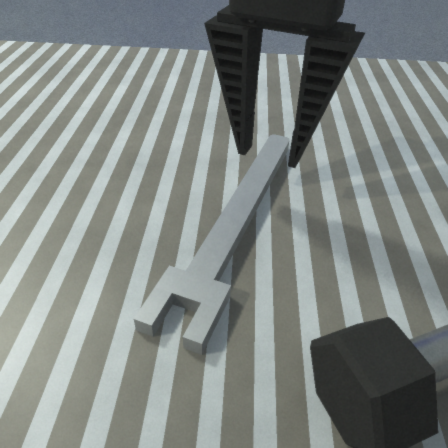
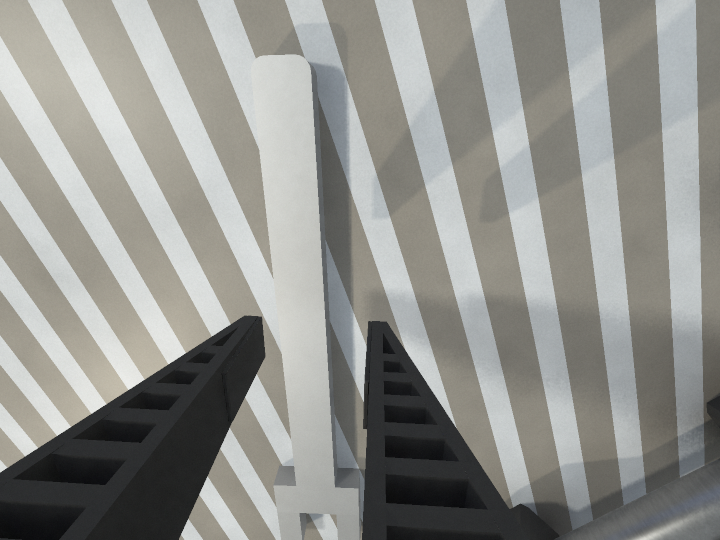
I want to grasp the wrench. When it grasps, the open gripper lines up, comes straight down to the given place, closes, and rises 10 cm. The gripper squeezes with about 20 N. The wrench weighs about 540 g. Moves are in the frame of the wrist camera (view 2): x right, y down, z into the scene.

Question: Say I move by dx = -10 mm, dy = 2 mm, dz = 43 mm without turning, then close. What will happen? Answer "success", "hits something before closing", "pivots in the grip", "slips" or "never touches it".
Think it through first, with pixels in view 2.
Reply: Open fingertips: [268, 324] and [344, 327]
Their height above the table: 5 mm
Way in: clear.
The fingers overlap it by 7 mm from their tips.
Width at the pads: 20 mm
Once gripped, the pads press on it head-on.
Weight: about 540 g
Center of mass: [309, 378], 28 mm horizontally from the middle of where it's gripped
The pads can hold that.
Answer: success

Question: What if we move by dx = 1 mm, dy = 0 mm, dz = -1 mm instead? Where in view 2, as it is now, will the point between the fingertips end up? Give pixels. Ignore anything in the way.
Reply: [317, 339]

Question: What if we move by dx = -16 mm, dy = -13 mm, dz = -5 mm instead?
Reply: [265, 300]
